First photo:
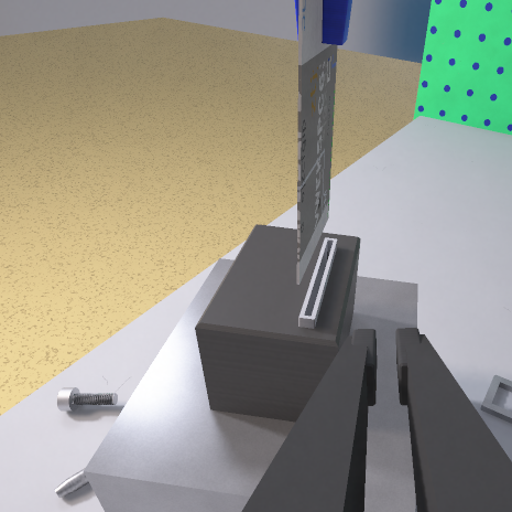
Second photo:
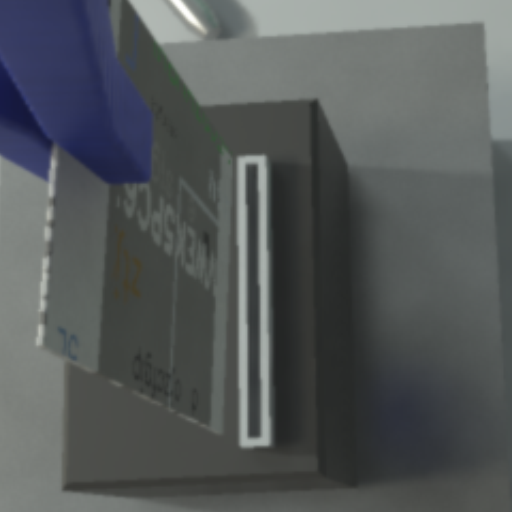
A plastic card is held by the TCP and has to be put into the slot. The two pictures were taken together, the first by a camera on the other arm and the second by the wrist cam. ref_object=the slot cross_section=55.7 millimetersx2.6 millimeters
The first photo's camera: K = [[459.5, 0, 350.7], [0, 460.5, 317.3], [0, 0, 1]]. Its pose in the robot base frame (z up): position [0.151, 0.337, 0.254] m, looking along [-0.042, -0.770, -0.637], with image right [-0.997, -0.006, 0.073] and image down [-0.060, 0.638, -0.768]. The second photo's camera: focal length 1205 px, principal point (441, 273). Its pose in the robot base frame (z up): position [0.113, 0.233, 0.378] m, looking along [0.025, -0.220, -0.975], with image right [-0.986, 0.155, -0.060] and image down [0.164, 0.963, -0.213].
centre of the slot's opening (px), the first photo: (320, 273)
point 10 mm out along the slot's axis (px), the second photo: (242, 287)
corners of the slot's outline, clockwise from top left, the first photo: (327, 239), (333, 240), (311, 316), (304, 315)
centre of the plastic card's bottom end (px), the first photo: (314, 247)
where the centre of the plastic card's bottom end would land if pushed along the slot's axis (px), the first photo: (313, 274)
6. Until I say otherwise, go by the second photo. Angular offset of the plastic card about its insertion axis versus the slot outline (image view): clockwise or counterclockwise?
clockwise
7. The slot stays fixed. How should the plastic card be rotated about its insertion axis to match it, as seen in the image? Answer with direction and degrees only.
counterclockwise 2 degrees
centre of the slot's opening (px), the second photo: (253, 297)
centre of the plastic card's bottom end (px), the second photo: (225, 290)
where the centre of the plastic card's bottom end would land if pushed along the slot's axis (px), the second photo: (240, 303)
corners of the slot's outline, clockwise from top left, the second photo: (245, 163), (258, 162), (261, 437), (247, 438)
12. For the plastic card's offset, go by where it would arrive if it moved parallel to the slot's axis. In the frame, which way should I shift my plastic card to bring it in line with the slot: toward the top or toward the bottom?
top
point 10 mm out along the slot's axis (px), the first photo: (321, 252)
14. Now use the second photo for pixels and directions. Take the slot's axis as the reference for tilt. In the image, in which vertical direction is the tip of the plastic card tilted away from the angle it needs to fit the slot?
Down
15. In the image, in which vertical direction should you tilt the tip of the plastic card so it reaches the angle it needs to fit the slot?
Up
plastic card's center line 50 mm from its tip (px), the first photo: (319, 113)
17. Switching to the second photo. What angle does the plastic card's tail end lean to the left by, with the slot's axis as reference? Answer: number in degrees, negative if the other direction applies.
0
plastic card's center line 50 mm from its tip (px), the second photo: (146, 212)
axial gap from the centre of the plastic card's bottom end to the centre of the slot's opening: 12.6 mm
